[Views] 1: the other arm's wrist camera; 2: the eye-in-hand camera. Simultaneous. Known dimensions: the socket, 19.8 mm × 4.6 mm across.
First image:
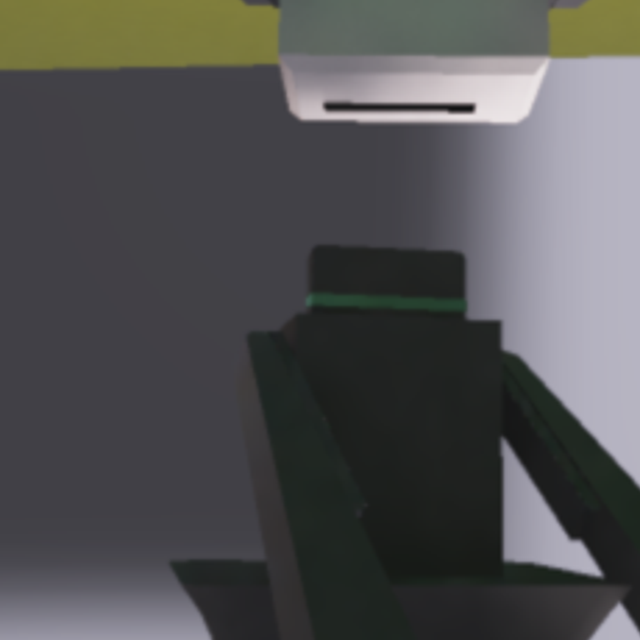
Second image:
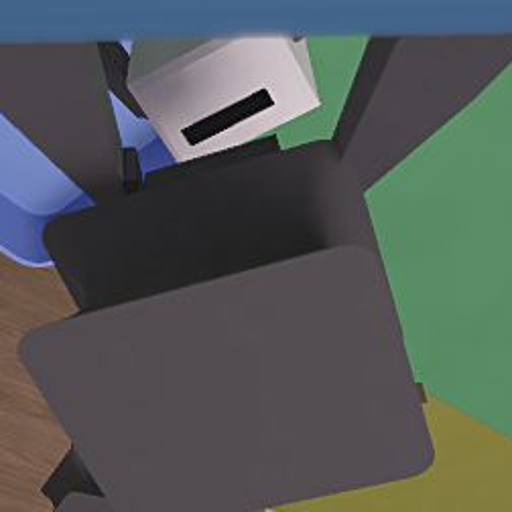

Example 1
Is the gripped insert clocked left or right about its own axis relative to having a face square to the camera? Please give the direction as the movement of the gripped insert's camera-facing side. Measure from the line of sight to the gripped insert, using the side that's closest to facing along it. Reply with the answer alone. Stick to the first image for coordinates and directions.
Right
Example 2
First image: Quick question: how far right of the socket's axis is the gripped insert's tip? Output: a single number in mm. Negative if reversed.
-1.4
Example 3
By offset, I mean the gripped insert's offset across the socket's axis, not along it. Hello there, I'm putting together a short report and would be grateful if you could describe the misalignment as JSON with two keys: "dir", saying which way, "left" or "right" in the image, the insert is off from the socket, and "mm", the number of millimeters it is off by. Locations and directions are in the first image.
{"dir": "left", "mm": 1.4}
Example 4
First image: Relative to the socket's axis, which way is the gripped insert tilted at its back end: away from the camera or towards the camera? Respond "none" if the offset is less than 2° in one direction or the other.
none
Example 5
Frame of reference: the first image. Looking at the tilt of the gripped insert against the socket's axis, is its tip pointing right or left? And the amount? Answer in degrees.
Right, 0.4°
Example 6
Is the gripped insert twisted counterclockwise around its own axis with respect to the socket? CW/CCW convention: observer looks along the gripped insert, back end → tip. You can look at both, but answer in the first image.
No
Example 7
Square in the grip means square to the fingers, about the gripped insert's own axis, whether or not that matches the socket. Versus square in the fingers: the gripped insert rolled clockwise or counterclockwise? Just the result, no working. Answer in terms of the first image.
Counterclockwise
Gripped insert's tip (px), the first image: [387, 250]
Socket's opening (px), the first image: [399, 107]
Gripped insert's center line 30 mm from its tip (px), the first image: [383, 501]
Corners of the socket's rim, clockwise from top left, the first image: [322, 101], [477, 103], [474, 113], [323, 112]
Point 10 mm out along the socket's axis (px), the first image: [399, 183]
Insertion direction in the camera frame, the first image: [0.01, -0.95, 0.31]
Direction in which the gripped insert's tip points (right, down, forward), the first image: [0.01, -0.96, 0.29]
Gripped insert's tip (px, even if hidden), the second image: [223, 167]
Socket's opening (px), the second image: [227, 117]
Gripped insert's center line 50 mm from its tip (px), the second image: [232, 343]
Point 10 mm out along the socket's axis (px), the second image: [228, 141]
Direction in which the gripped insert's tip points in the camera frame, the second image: [0.01, -0.61, 0.79]
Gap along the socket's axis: 18.7 mm
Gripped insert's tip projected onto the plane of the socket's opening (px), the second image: [221, 121]
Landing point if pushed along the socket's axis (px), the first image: [388, 107]
